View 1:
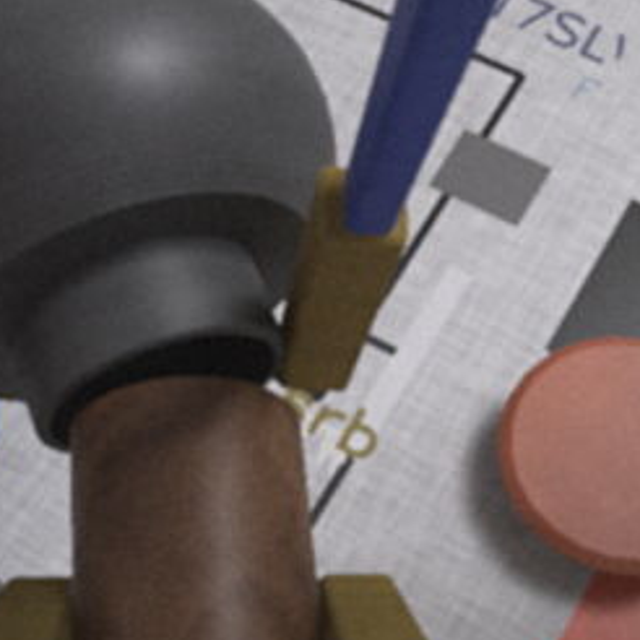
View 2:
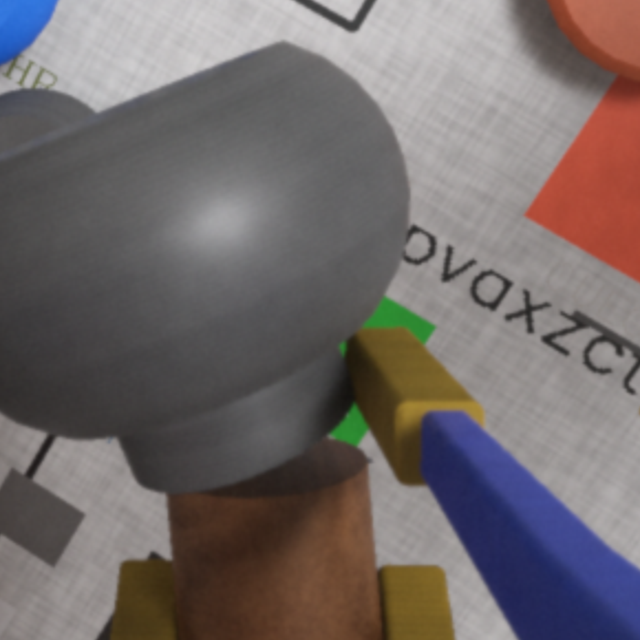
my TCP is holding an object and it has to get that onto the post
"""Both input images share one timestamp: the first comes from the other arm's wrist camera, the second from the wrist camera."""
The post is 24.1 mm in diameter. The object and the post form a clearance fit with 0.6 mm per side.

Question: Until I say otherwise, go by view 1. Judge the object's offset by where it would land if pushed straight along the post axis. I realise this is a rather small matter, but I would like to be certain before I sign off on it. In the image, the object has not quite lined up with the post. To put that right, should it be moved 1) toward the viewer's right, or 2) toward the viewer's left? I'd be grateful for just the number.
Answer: 1
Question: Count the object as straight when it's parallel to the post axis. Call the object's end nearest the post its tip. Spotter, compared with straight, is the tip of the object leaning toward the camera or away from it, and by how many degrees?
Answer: Away from the camera, 6°
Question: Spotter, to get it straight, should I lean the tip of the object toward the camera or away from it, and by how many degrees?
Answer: Toward the camera, 6°
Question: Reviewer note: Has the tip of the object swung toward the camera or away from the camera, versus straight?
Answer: The tip has swung 6° away from the camera.
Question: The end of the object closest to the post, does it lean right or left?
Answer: It leans right.
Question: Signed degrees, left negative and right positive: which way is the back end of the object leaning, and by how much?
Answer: -16°
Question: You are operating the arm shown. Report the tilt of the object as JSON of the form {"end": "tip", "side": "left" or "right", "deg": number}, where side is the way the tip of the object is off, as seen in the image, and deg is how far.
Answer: {"end": "tip", "side": "right", "deg": 16}
